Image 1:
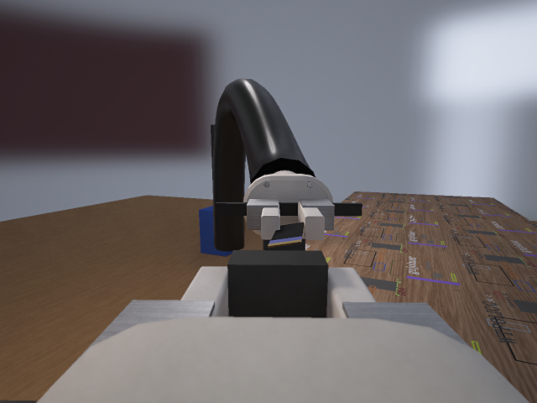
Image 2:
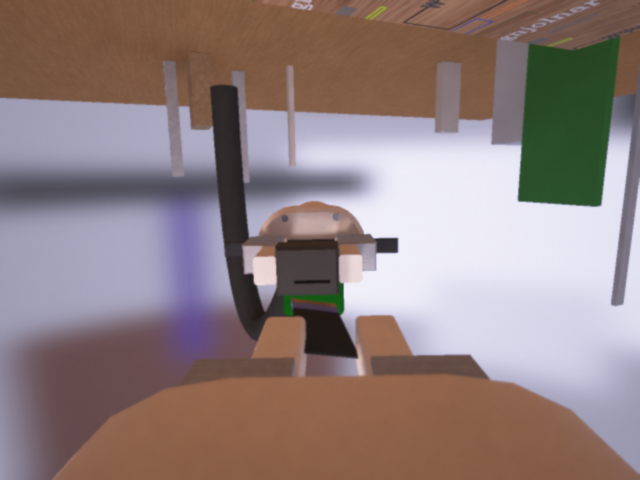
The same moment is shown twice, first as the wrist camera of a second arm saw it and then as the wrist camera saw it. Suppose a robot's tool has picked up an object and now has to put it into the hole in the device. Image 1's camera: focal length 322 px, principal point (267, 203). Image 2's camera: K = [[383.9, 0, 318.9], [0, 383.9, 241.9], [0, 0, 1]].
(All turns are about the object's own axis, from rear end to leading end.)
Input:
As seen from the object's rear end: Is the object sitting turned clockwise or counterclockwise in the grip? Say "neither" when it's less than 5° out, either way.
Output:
Clockwise
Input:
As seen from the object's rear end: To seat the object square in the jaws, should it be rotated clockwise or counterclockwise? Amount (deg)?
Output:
11° counterclockwise
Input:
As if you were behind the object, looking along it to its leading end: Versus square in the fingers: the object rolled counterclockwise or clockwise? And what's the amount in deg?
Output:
11° clockwise
